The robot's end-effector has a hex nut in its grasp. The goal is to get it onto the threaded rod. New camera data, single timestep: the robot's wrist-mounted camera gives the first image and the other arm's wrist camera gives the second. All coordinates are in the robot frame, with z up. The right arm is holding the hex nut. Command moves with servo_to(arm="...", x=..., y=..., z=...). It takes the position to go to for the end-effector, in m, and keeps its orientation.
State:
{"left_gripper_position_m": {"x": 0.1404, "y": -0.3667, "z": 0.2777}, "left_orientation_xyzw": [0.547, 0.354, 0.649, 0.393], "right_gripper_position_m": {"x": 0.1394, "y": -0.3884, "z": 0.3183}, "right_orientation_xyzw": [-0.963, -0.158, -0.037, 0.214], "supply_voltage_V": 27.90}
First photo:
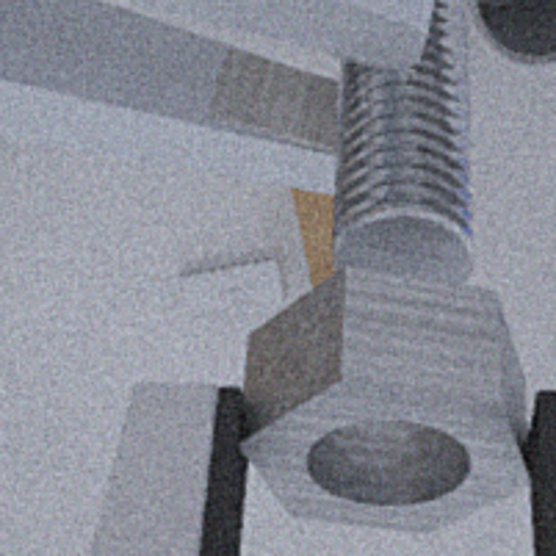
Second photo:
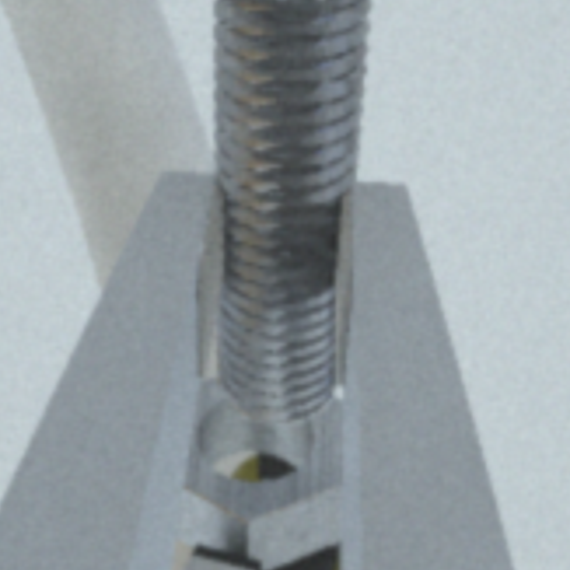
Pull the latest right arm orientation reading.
[-0.963, -0.158, -0.037, 0.214]
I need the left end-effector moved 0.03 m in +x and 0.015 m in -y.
servo_to(arm="left", x=0.1704, y=-0.3817, z=0.2777)
